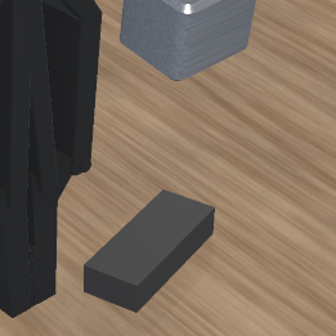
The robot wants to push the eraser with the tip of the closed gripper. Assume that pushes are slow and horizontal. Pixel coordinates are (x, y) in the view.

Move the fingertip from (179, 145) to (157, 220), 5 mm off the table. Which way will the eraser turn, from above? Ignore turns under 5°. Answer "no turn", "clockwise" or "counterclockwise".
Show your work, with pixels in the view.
In the view, it goes mostly down.
The center of mass is at (150, 248).
The push's line passes through the center of mass.
Pushing down, through the center of mass, slides it with almost no turn.
Answer: no turn
